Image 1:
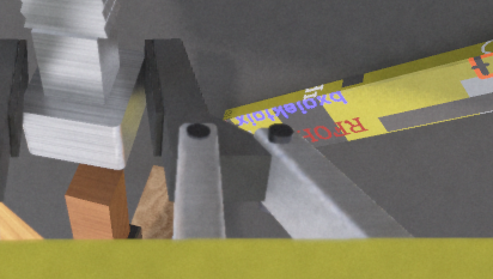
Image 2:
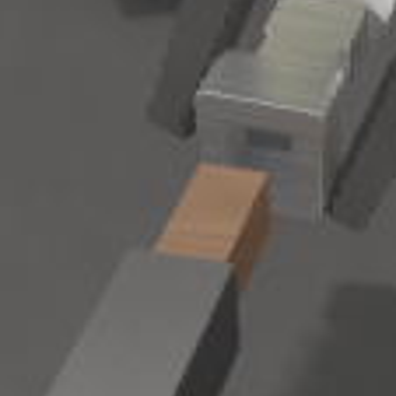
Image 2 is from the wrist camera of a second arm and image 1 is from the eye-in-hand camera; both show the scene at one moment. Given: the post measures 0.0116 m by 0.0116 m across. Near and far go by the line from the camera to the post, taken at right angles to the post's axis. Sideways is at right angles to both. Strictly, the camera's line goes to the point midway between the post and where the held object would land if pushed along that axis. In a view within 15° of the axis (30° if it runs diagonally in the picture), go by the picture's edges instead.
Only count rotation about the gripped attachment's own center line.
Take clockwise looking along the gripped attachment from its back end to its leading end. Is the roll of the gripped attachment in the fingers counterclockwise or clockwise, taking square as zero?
Clockwise
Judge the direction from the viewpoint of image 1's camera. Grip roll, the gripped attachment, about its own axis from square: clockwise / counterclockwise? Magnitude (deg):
Clockwise, 17°
